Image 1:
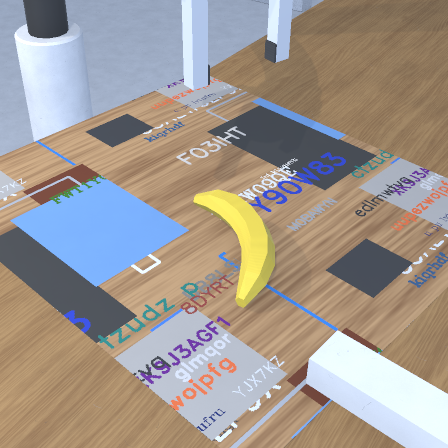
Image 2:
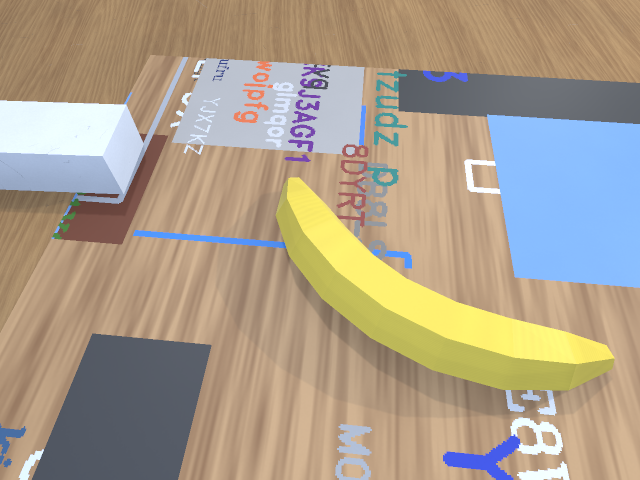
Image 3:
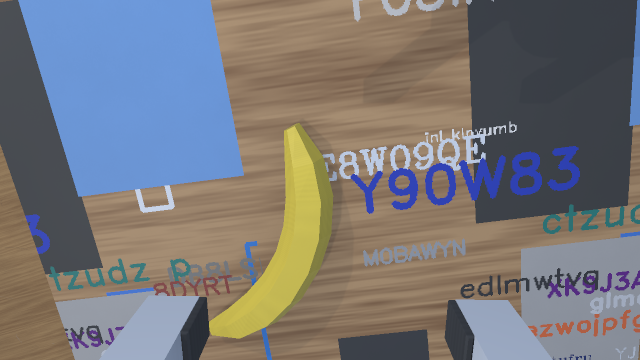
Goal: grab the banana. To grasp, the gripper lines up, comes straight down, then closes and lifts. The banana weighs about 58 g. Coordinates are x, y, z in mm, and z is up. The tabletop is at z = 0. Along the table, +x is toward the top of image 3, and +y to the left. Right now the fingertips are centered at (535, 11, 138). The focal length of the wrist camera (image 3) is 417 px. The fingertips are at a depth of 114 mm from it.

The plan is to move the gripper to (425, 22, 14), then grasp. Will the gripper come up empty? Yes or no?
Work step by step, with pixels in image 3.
Open fingertips: (258, 352) and (361, 354)
Their height above the table: 14 mm
Way in: clear.
Between the pads: nothing. They close 11 mm to the side of it.
Answer: Yes

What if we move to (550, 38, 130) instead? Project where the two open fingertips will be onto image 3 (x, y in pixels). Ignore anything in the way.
(120, 251) and (347, 253)

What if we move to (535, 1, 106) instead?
(263, 261) and (450, 264)

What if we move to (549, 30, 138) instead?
(133, 269) and (376, 272)
